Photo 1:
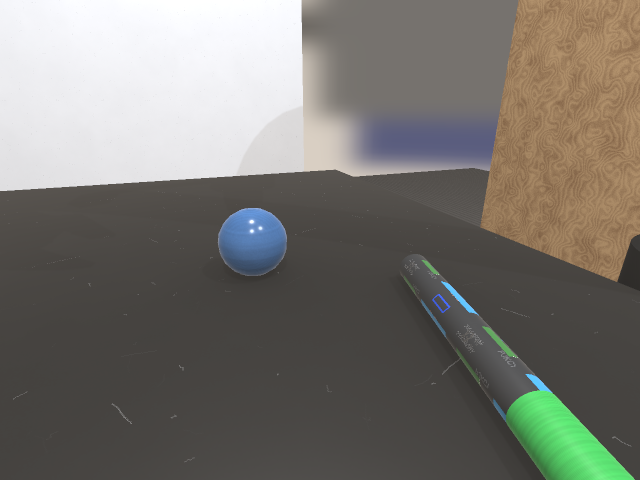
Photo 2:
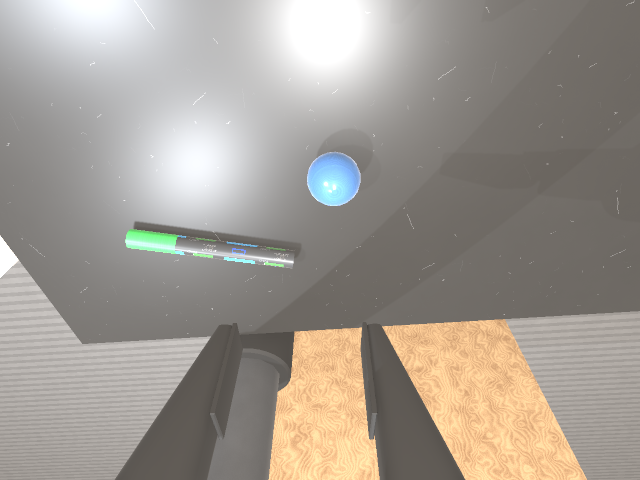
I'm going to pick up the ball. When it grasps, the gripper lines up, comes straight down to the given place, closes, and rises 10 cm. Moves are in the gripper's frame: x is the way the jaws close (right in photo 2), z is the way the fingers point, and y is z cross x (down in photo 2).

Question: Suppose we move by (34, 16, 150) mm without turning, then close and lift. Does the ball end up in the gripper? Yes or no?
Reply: No

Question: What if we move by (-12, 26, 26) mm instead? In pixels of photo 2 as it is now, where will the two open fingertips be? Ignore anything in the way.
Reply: (233, 328) and (328, 327)

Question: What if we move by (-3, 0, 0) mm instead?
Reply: (231, 336) and (352, 335)

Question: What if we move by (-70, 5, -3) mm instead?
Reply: (52, 352) and (170, 351)

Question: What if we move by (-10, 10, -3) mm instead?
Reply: (216, 358) and (334, 358)
